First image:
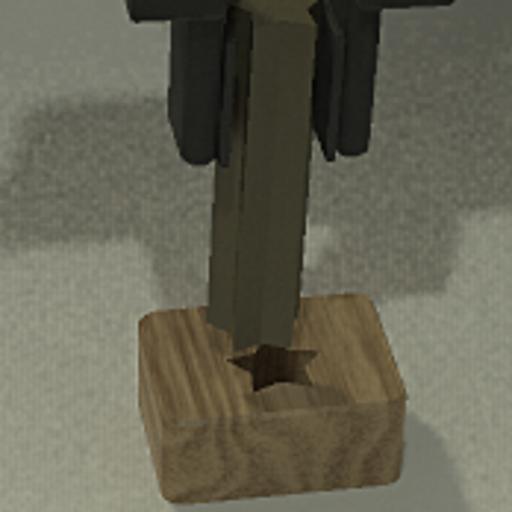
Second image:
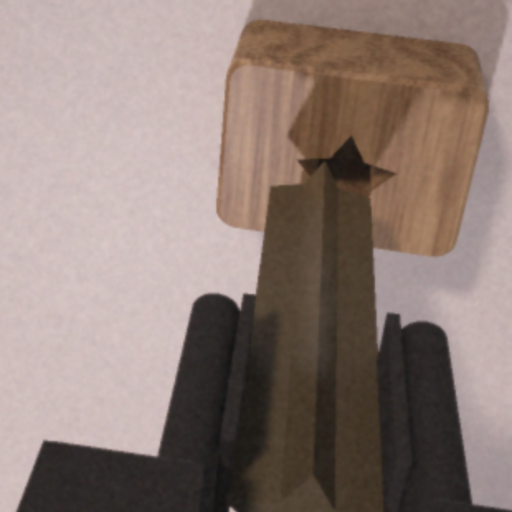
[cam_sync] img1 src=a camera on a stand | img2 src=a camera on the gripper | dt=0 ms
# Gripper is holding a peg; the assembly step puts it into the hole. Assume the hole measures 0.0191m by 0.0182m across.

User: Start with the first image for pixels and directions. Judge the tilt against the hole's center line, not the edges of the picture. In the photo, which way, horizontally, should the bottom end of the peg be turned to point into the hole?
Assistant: Right
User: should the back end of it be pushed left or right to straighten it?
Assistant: left
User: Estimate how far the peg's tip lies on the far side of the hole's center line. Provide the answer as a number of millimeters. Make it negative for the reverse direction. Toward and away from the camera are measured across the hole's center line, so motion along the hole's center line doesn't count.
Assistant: -1.1
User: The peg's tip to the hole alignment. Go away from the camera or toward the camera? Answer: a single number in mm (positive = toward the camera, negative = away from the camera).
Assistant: -1.1
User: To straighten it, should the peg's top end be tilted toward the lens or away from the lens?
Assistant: Toward the lens, 1.5 degrees.
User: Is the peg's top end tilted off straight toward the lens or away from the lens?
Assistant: Away from the lens, 1.5 degrees.
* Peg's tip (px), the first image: (255, 327)
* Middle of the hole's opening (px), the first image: (275, 365)
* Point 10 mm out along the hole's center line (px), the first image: (277, 323)
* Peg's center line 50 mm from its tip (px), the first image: (270, 99)
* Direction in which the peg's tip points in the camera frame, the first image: [0.00, 0.78, 0.62]
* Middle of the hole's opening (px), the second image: (344, 180)
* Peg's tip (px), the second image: (318, 205)
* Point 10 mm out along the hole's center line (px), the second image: (342, 209)
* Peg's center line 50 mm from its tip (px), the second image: (308, 409)
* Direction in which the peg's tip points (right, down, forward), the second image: [0.13, -0.47, 0.87]
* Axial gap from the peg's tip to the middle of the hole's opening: 9.5 mm
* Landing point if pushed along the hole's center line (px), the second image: (321, 178)
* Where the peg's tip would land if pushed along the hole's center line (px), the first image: (254, 367)
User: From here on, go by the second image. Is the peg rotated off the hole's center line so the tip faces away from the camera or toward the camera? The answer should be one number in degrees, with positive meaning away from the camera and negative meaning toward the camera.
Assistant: 1.0
